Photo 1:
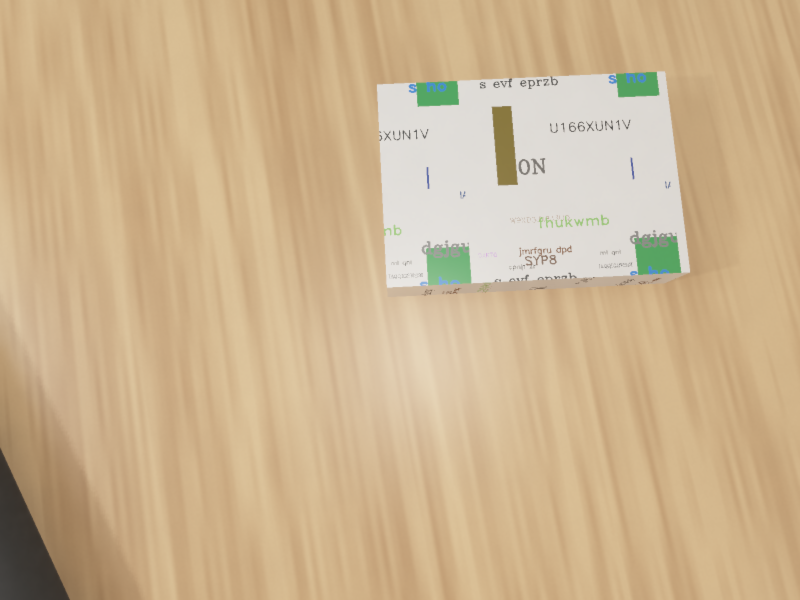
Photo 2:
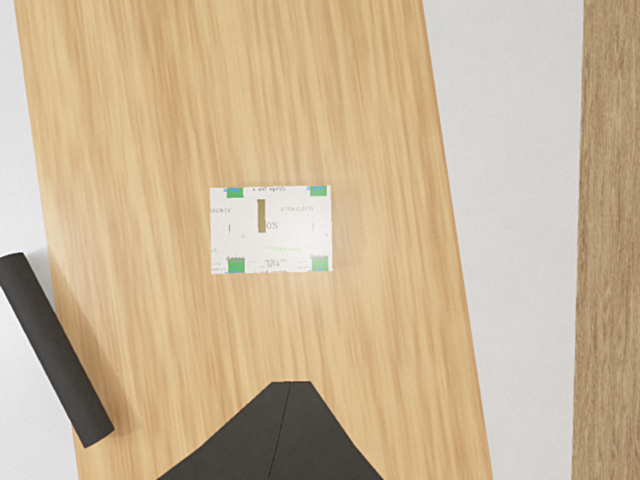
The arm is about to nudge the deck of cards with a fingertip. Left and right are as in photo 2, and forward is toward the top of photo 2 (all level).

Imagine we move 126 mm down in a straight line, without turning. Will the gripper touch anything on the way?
No.
